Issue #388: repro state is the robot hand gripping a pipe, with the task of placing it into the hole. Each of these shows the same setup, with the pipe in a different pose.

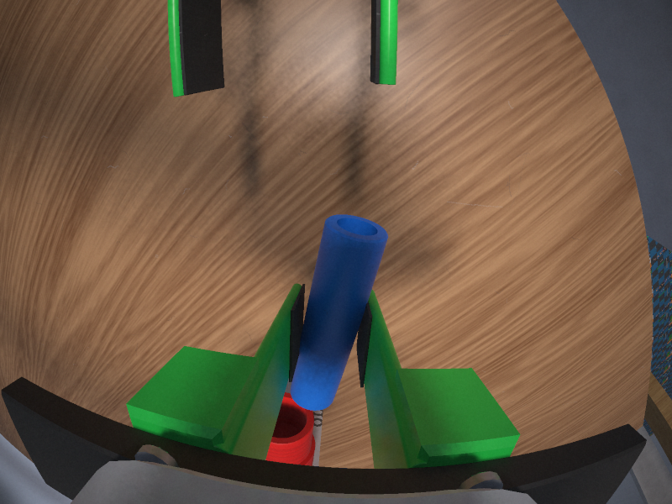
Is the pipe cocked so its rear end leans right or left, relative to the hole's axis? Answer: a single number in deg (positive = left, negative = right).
-6

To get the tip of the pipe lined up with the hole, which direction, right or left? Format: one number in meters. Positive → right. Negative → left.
-0.0120
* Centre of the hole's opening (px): x=281, y=416
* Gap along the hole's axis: 0.0193 m

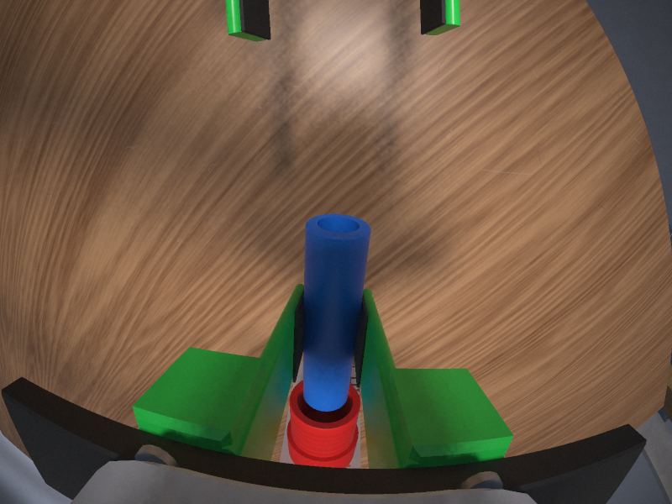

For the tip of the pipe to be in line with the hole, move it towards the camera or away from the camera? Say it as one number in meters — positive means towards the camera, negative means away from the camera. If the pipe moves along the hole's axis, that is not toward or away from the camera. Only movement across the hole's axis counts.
0.0000

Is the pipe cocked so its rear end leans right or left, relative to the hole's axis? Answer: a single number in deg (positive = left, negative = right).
0

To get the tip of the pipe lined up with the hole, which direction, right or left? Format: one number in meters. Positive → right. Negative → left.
0.0000

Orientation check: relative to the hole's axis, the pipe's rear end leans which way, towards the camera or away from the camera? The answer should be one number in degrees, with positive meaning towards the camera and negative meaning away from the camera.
0
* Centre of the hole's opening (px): x=325, y=400
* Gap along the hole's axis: 0.0043 m

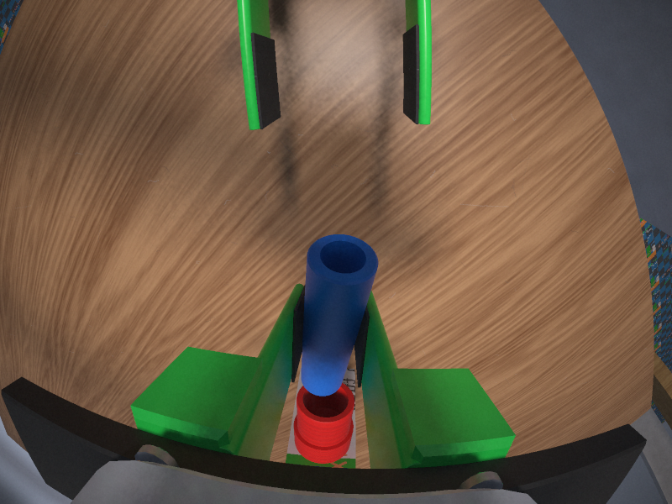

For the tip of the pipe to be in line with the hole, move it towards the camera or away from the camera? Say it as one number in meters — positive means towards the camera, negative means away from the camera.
-0.0079

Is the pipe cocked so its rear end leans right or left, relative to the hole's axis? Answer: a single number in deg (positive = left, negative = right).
-3

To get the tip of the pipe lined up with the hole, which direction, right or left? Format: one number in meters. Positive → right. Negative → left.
0.0023

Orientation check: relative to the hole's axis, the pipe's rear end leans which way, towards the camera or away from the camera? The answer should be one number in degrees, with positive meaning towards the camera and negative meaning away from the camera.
17
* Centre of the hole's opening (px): x=325, y=399
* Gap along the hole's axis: 0.0258 m

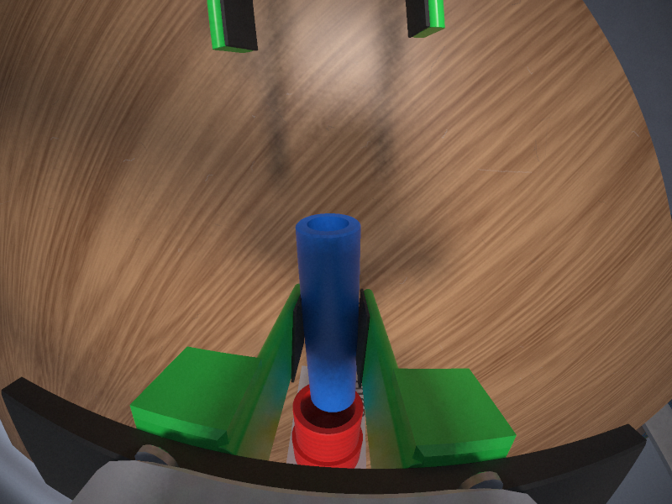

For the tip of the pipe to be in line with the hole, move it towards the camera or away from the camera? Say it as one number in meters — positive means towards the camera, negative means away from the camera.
0.0007

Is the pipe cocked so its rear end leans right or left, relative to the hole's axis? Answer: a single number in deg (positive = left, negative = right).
2

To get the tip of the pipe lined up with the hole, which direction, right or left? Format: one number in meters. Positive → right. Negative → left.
-0.0018

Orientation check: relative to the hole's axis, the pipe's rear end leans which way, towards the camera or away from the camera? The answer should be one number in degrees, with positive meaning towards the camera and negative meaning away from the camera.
0
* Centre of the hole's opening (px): x=328, y=405
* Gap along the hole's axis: 0.0066 m

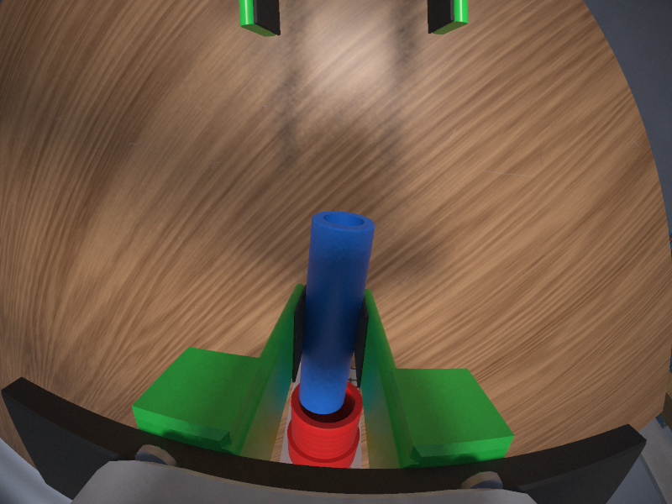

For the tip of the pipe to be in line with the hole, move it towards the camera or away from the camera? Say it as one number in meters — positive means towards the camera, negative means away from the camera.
-0.0013

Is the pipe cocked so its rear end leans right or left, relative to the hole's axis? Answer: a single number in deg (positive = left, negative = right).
-2

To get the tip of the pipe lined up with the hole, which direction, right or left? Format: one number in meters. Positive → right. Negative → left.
0.0021

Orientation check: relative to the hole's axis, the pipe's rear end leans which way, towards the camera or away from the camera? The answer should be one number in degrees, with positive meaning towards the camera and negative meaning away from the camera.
-3
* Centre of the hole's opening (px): x=327, y=400
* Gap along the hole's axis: 0.0034 m

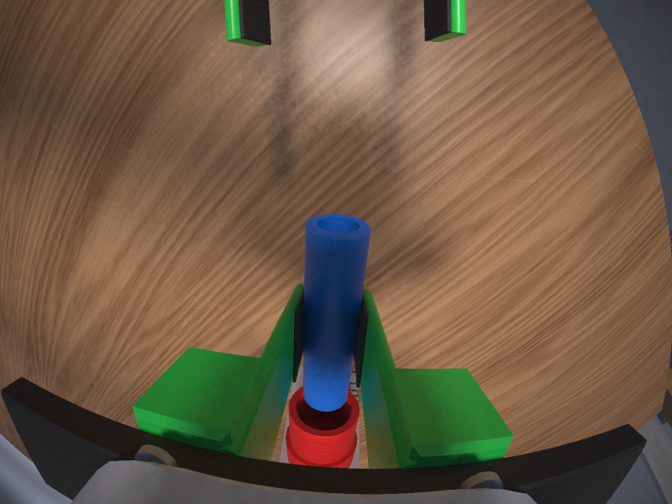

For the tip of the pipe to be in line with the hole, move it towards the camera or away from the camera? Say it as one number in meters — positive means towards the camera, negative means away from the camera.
0.0023

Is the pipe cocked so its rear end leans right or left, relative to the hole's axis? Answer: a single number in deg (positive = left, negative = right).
0

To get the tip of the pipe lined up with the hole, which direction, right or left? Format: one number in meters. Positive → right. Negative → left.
-0.0001

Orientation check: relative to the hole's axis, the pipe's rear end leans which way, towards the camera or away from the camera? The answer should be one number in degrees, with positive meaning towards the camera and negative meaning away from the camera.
0
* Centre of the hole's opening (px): x=324, y=407
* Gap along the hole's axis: 0.0063 m

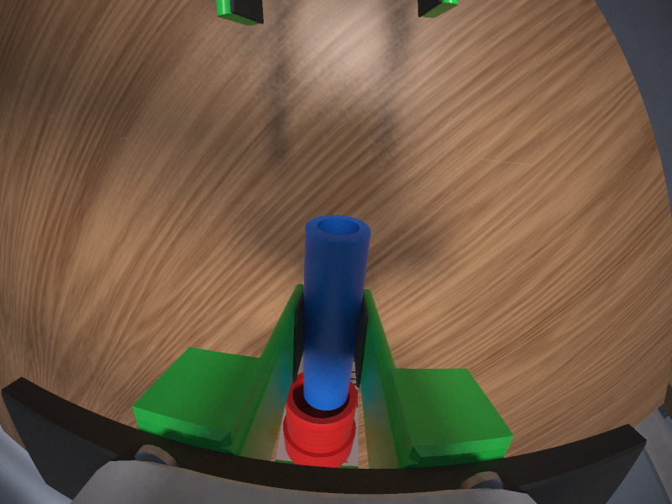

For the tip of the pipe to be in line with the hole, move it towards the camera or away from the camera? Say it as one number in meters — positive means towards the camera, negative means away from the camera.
0.0010

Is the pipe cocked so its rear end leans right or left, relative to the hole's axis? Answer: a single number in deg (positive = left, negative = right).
0

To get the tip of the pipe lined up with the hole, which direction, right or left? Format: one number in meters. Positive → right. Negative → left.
-0.0016

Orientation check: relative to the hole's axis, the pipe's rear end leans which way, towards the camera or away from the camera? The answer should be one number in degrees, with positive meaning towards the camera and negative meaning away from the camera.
0
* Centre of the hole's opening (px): x=321, y=394
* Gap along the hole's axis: 0.0002 m

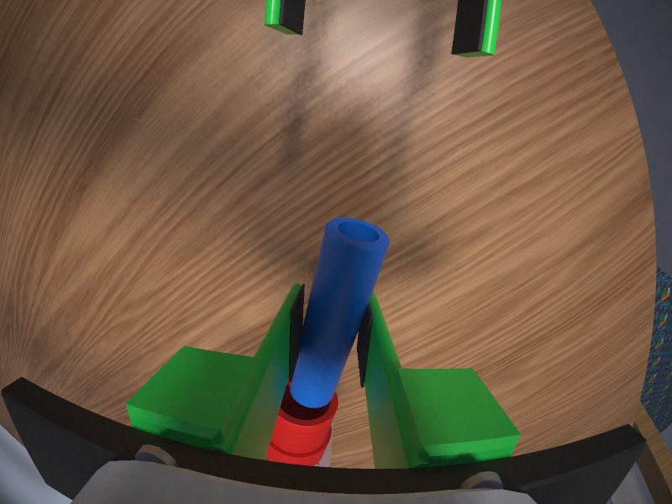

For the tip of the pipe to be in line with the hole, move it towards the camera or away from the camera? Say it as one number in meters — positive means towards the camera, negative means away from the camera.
0.0007

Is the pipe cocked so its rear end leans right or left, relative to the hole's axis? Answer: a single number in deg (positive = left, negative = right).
-1

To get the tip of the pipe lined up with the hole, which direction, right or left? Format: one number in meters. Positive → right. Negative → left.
-0.0022

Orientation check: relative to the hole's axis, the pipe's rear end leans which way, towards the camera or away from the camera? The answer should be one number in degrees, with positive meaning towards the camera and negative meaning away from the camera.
2
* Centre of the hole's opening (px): x=303, y=397
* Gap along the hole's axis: 0.0053 m
